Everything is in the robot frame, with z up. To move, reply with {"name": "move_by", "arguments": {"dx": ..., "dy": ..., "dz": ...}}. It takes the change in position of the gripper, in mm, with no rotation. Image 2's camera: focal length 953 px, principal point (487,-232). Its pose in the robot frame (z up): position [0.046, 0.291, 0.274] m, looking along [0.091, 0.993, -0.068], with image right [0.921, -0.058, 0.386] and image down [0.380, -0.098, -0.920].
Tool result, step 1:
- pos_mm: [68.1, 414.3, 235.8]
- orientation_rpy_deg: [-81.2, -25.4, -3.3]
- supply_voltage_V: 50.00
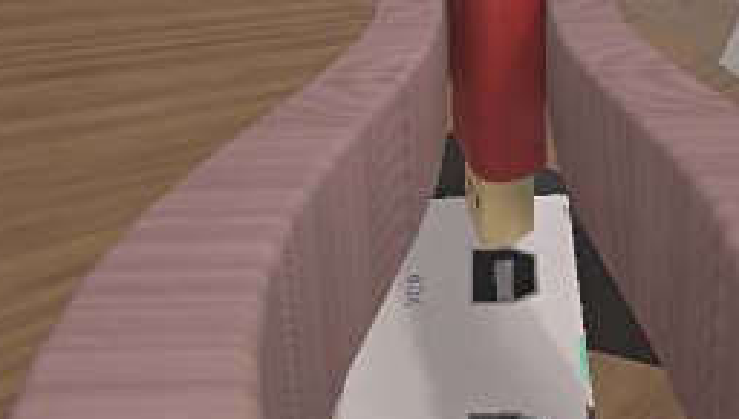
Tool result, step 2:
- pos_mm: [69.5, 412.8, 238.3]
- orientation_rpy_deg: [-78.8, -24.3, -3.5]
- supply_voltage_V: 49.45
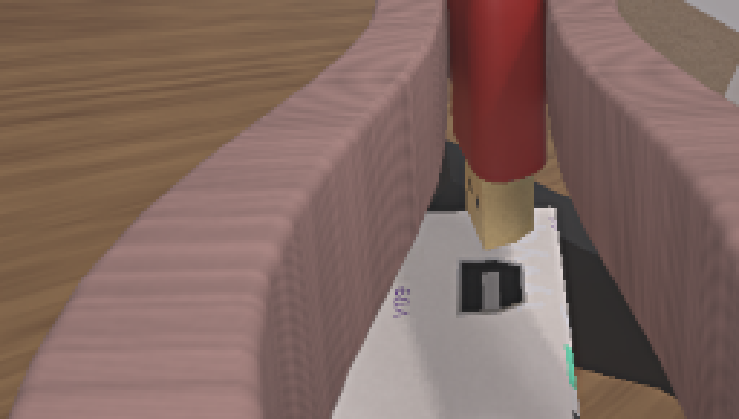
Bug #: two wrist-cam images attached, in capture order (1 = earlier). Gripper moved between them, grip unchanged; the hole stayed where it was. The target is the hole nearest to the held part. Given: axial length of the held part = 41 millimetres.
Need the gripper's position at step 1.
[68.1, 414.3, 235.8]
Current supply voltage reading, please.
49.45 V
